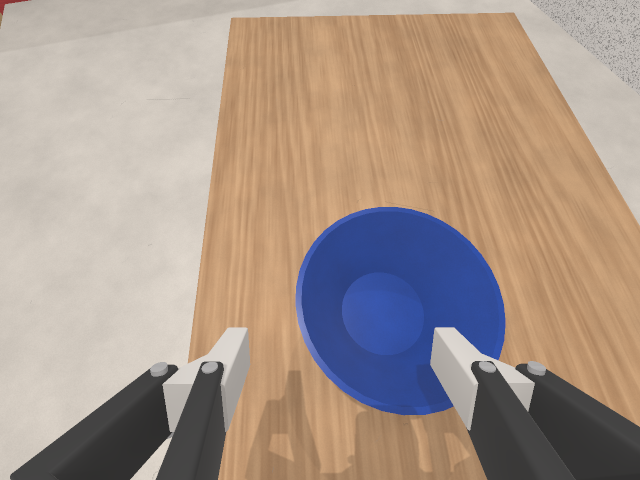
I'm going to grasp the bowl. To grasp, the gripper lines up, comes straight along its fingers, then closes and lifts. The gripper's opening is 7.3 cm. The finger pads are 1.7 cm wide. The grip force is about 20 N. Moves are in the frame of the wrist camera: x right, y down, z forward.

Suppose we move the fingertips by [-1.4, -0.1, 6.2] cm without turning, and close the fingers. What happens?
It swings in the fingers, since they grip too far from its center of mass.

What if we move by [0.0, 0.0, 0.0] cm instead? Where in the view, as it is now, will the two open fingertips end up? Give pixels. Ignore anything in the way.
[249, 347] and [432, 347]

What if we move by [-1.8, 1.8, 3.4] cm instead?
[230, 357] and [372, 357]
